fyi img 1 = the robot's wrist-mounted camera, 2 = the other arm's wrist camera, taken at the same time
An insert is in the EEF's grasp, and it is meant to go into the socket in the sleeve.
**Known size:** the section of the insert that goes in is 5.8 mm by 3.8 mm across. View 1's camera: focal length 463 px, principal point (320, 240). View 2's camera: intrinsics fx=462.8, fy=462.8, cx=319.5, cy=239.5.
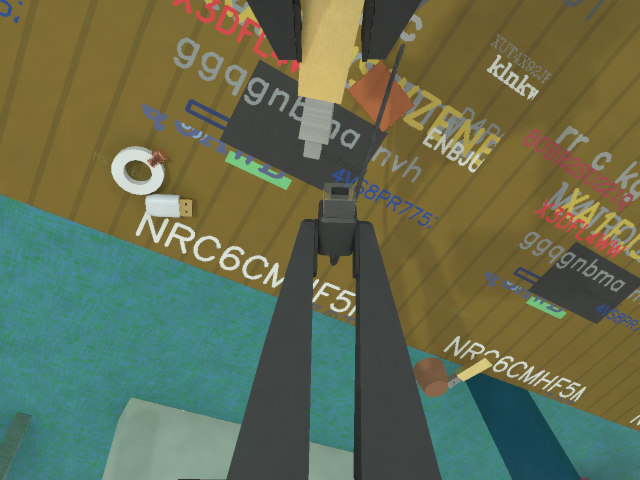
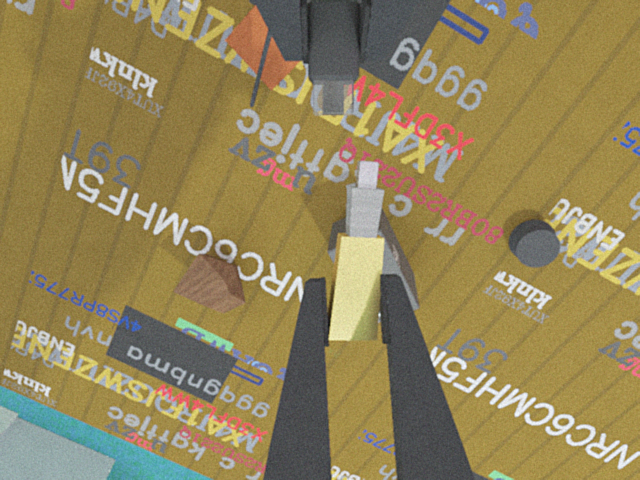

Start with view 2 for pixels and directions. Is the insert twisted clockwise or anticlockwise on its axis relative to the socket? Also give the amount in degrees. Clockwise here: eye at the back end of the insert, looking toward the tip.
Clockwise, 9 degrees
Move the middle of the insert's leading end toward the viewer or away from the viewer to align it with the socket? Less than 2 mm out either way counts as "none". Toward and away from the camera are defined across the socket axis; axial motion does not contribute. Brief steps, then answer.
View 2: tip at (368, 161), socket at (332, 114)
View 1: tip at (311, 155), socket at (340, 190)
Let g be the gap along the axis, d the offset away from view 2's camera, and s the offset to the right in view 2
s ≈ 11.1 mm
In view 2 it looks 14.4 mm out along the axis: 1.0 g + 0.06 d = 14.4
In view 1 it looks 11.6 mm out along the axis: 0.76 g + 0.64 d - 0.11 s = 11.6
Solving: g = 14.2 mm, d = 3.2 mm
Final answer: Toward
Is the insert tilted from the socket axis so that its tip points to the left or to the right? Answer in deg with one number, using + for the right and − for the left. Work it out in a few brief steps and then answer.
Tip at (368, 161)
50 mm back along its center line: (353, 311)
If it were straight, that would be at (364, 311)
The difference has a component of 11.7 px to the left
At about 2.97 px/mm, that's 11.7 / 2.97 = 3.9 mm
Its back end leans asin(3.9 / 50) = 4° that way, so its tip points to the right
Final answer: 4
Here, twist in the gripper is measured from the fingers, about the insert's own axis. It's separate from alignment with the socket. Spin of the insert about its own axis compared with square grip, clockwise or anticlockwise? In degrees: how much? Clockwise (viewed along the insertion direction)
Clockwise, 9 degrees
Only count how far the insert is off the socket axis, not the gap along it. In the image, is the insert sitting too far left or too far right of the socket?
Right
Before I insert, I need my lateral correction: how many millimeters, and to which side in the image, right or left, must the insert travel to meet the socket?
11.1 mm, left
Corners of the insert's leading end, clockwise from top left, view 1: (304, 150), (320, 153), (319, 159), (303, 156)
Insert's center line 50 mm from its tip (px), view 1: (333, 11)
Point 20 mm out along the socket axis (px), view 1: (344, 147)
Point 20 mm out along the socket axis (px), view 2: (332, 180)
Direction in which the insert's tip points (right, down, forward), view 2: [0.08, -0.98, -0.20]
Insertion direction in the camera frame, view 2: [0.00, -0.98, -0.20]
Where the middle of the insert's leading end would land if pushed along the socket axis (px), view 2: (369, 114)
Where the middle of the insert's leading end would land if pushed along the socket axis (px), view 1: (310, 185)
